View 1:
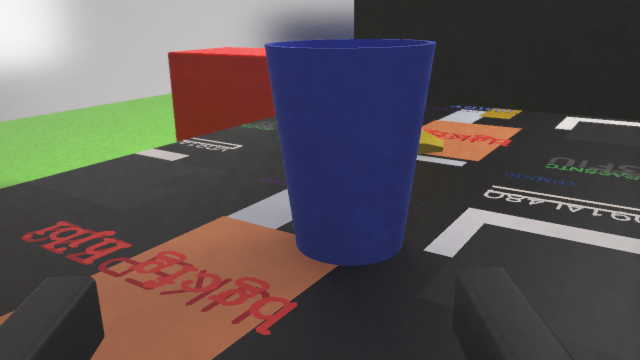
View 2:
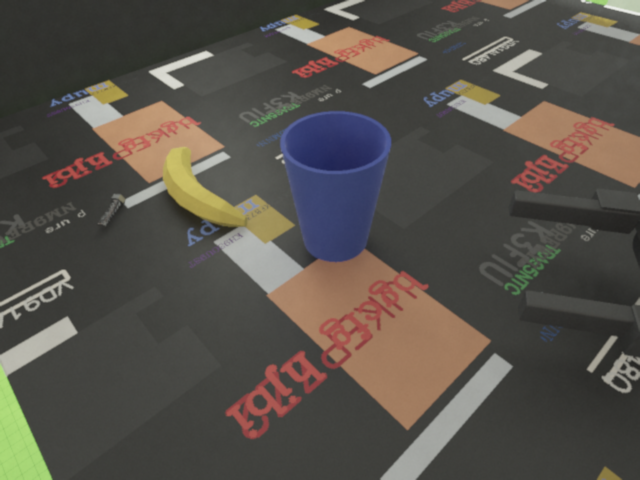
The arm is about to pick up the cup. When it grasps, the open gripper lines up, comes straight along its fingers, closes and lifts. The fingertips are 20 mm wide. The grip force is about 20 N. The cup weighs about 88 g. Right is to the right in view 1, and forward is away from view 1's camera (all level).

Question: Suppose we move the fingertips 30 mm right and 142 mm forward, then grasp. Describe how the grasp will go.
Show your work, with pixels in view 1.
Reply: Open fingertips: (265, 163) and (445, 160)
Their height above the table: 50 mm
Way in: clear.
The fingers overlap it by 29 mm from their tips.
Width at the pads: 70 mm
Once gripped, the pads press on it about 20° from head-on.
Weight: about 88 g
Center of mass: (349, 152)
The pads can hold that.
Answer: It's held firmly, and lifts cleanly.
